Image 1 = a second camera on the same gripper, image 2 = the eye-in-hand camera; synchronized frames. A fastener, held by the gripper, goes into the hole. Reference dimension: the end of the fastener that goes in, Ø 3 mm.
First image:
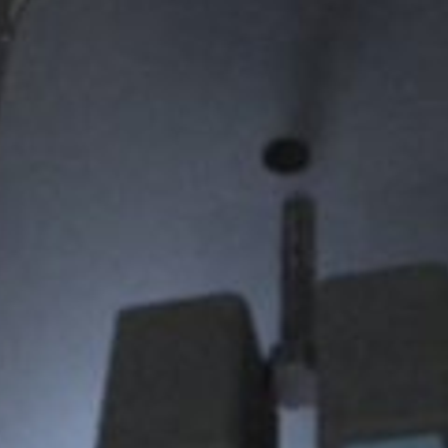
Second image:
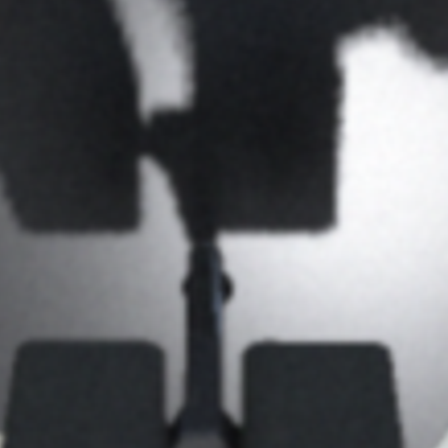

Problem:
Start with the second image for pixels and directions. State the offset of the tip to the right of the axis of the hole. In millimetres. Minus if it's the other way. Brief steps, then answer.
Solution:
Tip at (205, 255), hole at (207, 288)
Gap along the axis ≈ 1.8 mm
Pushed straight in, it lands at (205, 244)
Its miss has a component of 2.8 px to the left
Scale that way ≈ 12.27 px/mm
Offset = 2.8 / 12.27 = 0.2 mm
So: -0.2
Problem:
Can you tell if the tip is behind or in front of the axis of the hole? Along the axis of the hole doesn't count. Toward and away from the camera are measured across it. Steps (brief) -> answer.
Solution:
The second image: tip at (205, 255), hole at (207, 288)
The first image: tip at (298, 204), hole at (286, 156)
Let g be the gap along the axis, d the offset away from the second image's camera, and s the offset to the right in the second image
s ≈ -0.2 mm
In the second image it looks -2.6 mm out along the axis: 0.53 g + 0.85 d = -2.6
In the first image it looks 4.3 mm out along the axis: 0.65 g - 0.75 d + 0.14 s = 4.3
Solving: g = 1.8 mm, d = -4.2 mm
So: In front
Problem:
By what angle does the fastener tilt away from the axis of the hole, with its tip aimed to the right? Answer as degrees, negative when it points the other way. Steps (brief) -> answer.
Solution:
Tip at (205, 255)
20 mm back along its center line: (203, 427)
If it were straight, that would be at (203, 404)
The difference has a component of 0.0 px to the right
At about 14.37 px/mm, that's 0.0 / 14.37 = 0.0 mm
Its rear end leans asin(0.0 / 20) = 0° that way
So: 0
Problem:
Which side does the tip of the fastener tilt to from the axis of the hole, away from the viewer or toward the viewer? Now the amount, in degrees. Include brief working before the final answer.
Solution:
If it were straight, the fastener would be seen about 31° from end-on
It's seen about 37° from end-on
Its rear end leans 37 - 31 = 6° away from the viewer, so its tip points toward the viewer
So: 6 deg toward
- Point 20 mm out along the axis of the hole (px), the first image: (288, 325)
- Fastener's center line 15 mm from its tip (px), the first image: (297, 317)
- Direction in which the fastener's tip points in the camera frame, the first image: [0.01, -0.57, 0.82]
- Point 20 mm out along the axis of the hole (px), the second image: (206, 437)
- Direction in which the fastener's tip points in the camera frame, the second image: [0.01, -0.57, 0.82]
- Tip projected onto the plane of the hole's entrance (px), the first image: (298, 191)
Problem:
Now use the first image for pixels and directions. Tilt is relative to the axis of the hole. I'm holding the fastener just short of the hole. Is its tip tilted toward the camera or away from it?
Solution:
Away from the camera.
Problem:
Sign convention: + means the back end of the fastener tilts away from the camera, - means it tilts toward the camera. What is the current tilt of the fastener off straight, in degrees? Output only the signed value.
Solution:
-6
